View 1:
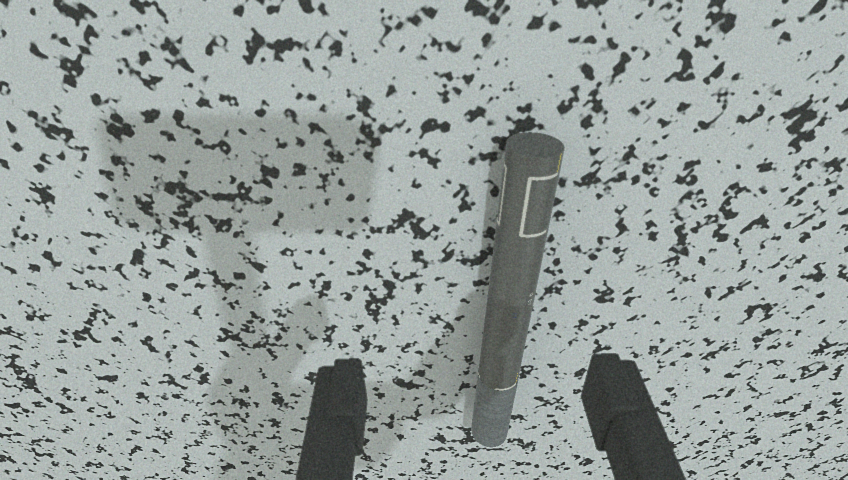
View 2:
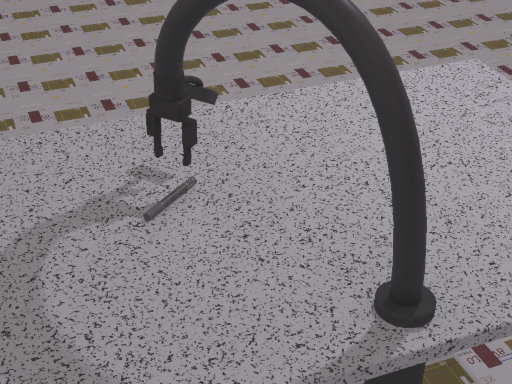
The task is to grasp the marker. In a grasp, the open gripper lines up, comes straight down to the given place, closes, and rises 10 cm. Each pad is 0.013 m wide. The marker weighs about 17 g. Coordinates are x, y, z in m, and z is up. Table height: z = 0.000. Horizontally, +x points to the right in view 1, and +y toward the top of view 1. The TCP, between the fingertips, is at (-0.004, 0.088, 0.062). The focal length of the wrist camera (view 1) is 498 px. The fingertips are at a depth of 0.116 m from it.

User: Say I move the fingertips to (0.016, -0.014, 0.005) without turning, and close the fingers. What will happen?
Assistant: It's held firmly, and lifts cleanly.
